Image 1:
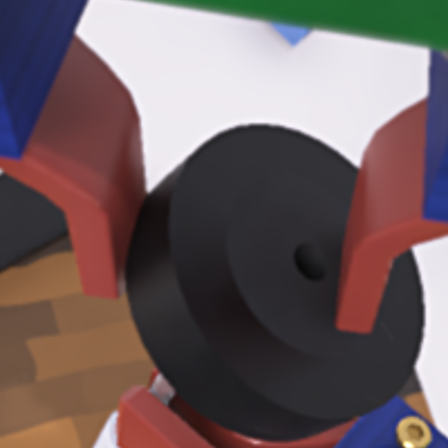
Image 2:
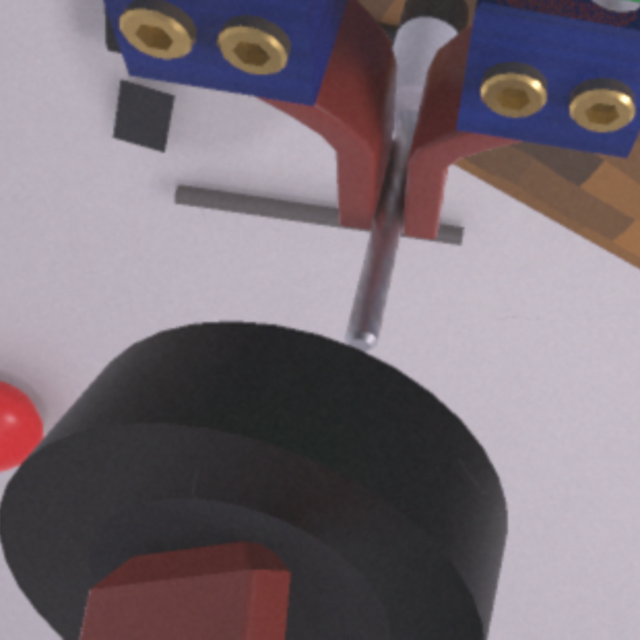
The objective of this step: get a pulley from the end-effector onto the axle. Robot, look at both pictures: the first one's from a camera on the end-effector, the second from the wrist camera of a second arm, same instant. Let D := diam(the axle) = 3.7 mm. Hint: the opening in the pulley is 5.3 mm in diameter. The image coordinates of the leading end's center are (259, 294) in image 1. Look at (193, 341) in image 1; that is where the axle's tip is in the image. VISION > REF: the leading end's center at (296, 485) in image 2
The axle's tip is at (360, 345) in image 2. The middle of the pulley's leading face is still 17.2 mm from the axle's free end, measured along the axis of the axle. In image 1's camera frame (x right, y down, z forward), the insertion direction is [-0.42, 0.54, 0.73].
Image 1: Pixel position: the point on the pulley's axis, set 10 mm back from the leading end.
(304, 265)
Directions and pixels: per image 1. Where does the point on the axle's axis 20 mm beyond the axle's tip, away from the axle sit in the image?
(234, 275)
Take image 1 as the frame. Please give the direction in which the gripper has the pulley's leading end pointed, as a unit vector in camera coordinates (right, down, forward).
[-0.66, 0.43, 0.62]
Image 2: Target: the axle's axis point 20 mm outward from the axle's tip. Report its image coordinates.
(316, 534)
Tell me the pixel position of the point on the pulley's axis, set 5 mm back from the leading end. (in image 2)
(272, 534)
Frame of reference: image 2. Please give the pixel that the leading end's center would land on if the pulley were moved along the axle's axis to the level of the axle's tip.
(338, 324)
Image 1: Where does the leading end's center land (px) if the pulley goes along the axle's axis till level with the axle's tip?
(222, 348)
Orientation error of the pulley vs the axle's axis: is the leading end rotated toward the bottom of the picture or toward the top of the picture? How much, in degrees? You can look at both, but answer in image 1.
Up, 1°
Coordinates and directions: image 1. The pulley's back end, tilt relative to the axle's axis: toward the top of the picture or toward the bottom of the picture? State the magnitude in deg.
Down, 1°
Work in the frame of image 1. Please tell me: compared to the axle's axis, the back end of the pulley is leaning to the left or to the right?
Right
